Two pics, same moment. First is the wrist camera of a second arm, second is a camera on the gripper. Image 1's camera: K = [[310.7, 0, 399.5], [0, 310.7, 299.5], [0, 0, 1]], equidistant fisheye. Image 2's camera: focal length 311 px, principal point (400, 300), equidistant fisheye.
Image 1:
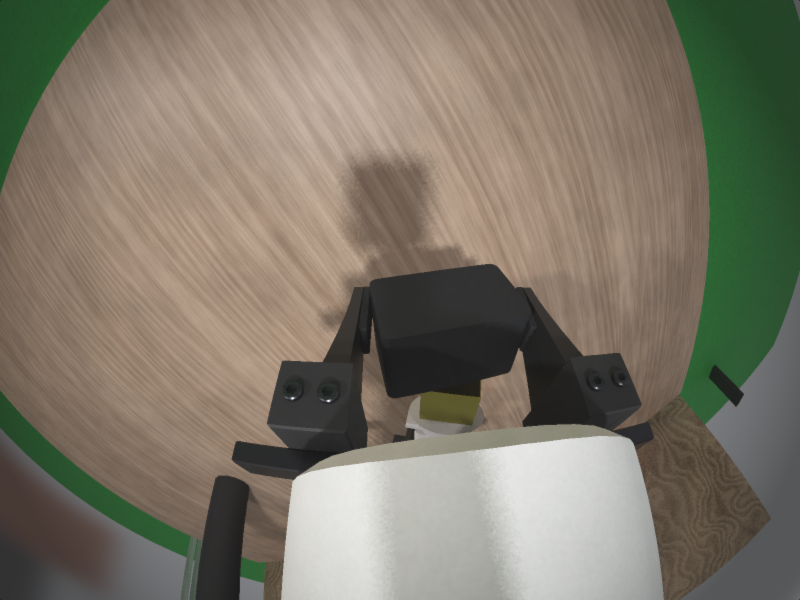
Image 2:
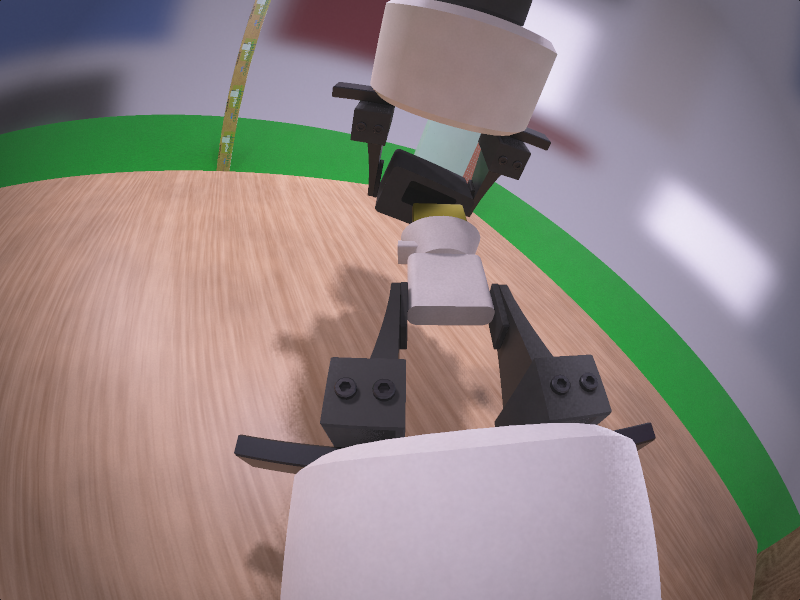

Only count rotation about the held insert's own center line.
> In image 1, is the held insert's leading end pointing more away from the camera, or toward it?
toward

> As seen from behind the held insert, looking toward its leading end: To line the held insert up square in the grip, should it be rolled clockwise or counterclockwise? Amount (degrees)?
0°

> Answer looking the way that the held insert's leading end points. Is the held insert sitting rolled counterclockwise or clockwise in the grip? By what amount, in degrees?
0°
